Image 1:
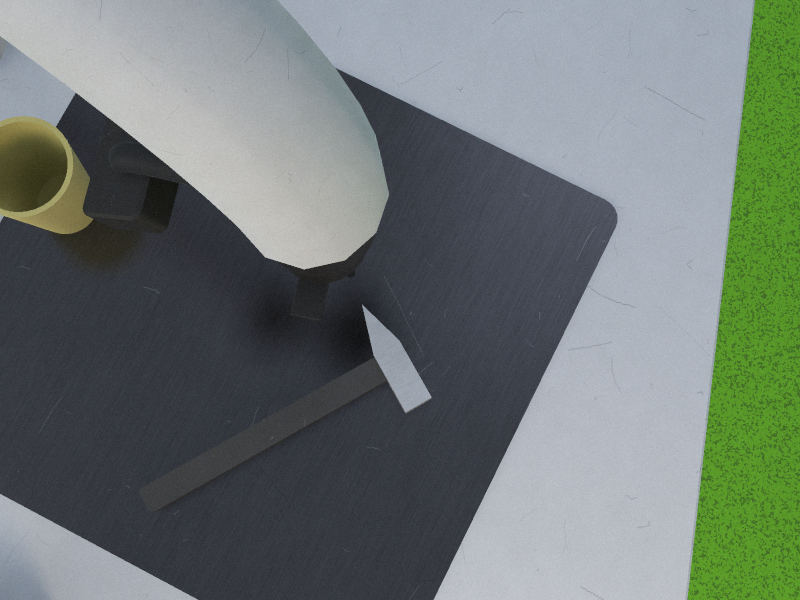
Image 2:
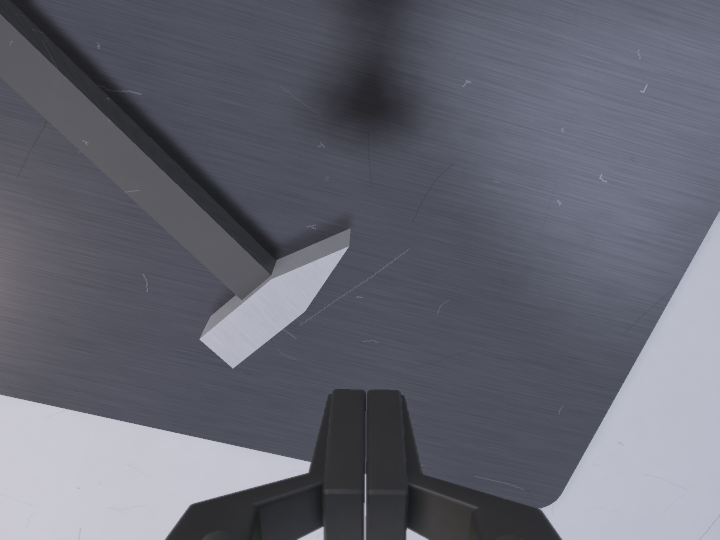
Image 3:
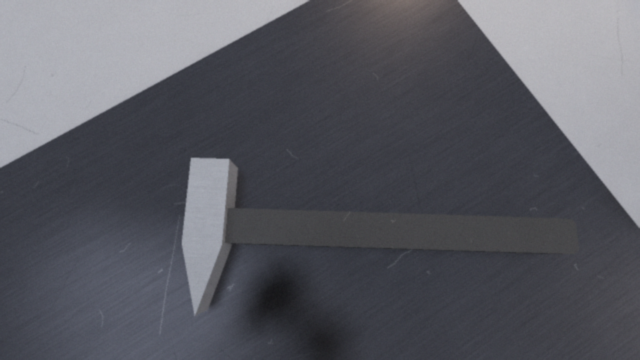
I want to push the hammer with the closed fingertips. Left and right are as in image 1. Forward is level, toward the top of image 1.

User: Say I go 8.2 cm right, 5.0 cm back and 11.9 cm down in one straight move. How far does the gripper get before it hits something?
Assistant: All the way
